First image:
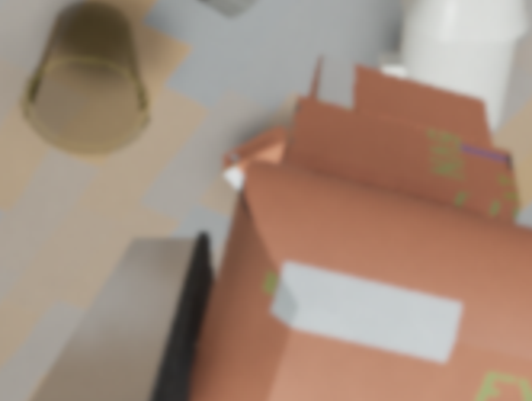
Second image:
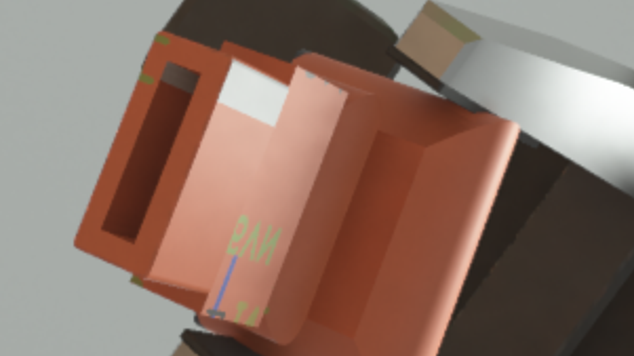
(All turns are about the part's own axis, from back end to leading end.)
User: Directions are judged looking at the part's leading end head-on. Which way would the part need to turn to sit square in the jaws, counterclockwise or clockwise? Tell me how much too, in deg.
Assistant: 16.8° clockwise

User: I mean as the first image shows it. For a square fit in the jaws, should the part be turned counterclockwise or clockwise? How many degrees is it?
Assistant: 16.8° counterclockwise

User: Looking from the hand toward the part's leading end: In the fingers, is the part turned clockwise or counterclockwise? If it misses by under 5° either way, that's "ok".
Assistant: Clockwise

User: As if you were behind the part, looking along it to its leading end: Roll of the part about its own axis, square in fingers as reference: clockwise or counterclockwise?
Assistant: Clockwise

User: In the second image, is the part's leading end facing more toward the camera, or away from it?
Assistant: Toward
